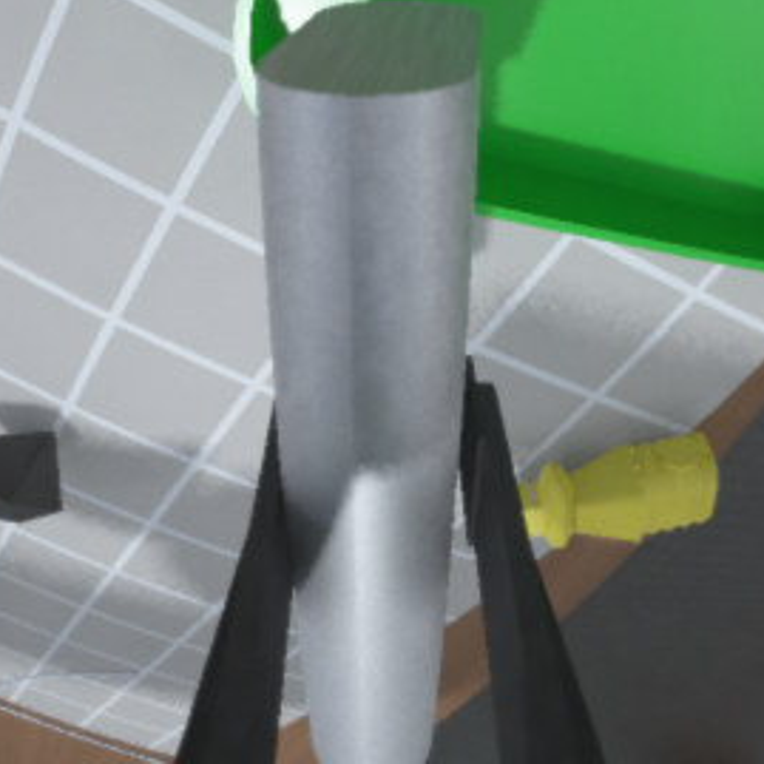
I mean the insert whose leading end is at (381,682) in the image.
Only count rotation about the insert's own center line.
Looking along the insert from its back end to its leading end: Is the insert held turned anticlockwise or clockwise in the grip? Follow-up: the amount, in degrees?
8° clockwise

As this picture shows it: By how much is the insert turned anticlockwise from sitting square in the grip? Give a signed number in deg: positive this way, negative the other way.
-8

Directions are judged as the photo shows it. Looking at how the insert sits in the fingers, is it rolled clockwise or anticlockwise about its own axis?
clockwise
